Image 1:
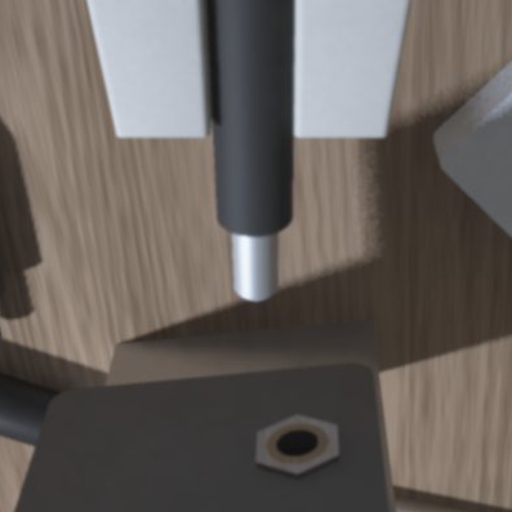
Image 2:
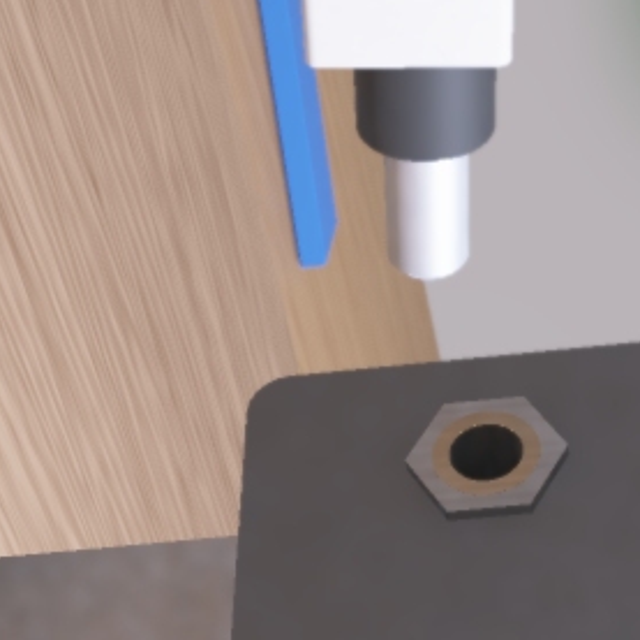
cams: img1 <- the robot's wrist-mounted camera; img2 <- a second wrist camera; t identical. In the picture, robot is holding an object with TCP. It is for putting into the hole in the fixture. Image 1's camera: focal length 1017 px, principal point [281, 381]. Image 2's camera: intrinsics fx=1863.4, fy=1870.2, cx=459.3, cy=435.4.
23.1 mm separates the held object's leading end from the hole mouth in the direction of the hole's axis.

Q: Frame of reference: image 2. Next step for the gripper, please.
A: Swing the object's rear end 7° to the left and 6° toward the viewer, pivoting on its tip. Move the object 2 mm to the right and 2 mm away from the viewer. Then push it straight in.
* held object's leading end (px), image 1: [256, 291]
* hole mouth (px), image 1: [297, 443]
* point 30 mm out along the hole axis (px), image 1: [269, 246]
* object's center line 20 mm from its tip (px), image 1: [253, 146]
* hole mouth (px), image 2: [486, 452]
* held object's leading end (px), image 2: [427, 262]
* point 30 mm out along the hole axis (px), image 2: [439, 157]
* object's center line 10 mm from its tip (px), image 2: [425, 136]
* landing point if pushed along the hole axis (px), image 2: [465, 479]
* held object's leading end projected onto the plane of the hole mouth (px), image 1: [278, 437]
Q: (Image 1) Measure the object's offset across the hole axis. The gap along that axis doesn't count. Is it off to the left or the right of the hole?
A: left
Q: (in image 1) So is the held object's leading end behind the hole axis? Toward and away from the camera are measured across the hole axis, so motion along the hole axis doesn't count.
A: yes
